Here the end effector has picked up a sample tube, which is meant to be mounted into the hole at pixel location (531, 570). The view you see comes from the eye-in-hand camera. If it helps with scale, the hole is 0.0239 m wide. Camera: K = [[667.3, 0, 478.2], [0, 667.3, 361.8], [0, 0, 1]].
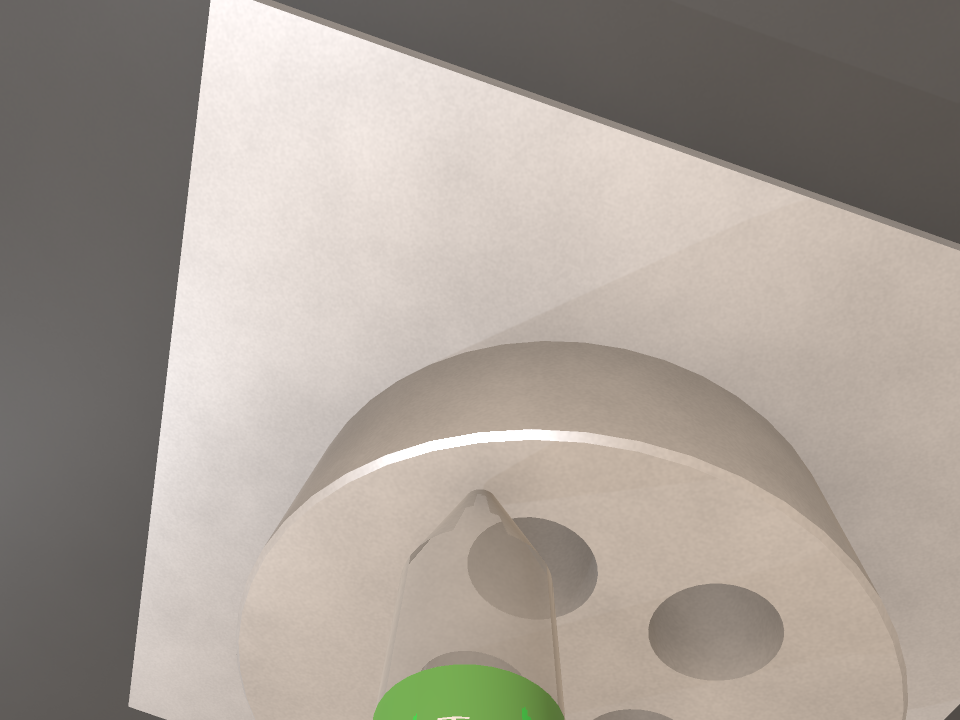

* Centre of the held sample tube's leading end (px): [480, 502]
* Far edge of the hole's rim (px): [523, 618]
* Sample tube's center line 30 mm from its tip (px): [473, 643]
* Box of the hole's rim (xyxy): [467, 517, 597, 619]
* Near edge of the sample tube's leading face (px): [482, 489]
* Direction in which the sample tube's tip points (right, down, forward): [0.03, -0.44, 0.90]
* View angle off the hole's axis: 42°
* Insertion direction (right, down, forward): [0.14, -0.41, 0.90]
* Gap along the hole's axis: 2 mm
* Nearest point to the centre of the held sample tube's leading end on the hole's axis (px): [531, 576]
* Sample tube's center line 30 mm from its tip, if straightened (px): [450, 638]
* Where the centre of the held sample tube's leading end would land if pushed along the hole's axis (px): [481, 497]
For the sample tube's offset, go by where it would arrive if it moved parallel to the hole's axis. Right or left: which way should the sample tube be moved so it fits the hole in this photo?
right
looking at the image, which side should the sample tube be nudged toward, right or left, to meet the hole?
right
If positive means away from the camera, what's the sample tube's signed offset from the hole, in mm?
-14 mm
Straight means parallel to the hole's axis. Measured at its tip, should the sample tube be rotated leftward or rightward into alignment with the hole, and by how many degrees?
Rightward, 6°
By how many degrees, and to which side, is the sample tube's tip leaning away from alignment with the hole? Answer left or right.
6 degrees, left
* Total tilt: 6°
